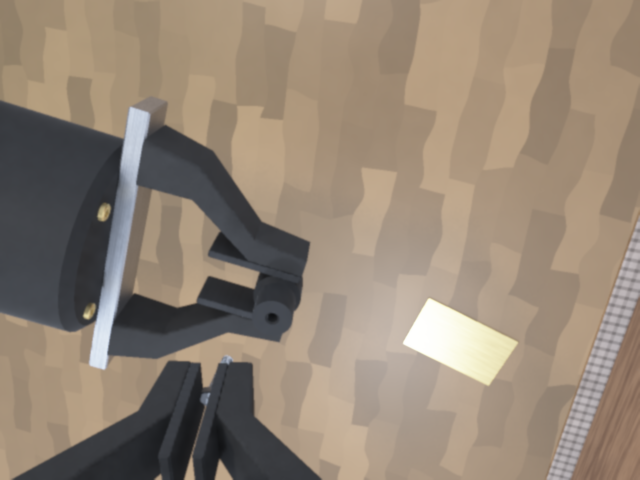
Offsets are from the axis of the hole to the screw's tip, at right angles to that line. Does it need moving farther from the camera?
No.
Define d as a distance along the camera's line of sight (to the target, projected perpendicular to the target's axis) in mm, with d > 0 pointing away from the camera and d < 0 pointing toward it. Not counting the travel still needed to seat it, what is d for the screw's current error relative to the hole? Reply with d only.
5.2
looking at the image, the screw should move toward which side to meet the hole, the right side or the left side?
the right side
